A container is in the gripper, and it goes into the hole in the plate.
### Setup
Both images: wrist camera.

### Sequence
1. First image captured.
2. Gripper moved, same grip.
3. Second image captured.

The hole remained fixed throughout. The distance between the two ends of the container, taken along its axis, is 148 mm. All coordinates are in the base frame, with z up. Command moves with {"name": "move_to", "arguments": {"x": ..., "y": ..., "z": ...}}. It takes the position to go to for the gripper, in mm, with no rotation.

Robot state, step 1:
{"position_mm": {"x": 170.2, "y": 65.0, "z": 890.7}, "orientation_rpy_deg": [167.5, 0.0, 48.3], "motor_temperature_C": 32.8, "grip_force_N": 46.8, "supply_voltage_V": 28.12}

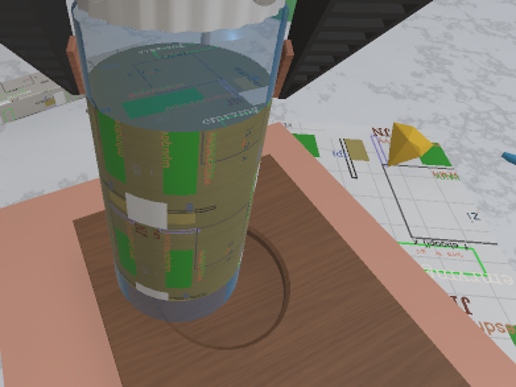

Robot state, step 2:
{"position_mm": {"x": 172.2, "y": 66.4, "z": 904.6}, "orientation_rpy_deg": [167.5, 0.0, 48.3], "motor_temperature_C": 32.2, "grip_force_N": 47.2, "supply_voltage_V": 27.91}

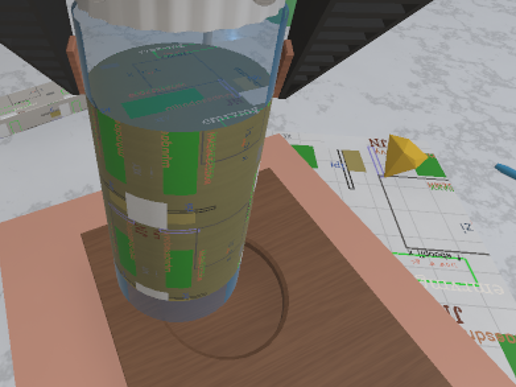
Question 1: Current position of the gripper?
{"x": 172.2, "y": 66.4, "z": 904.6}
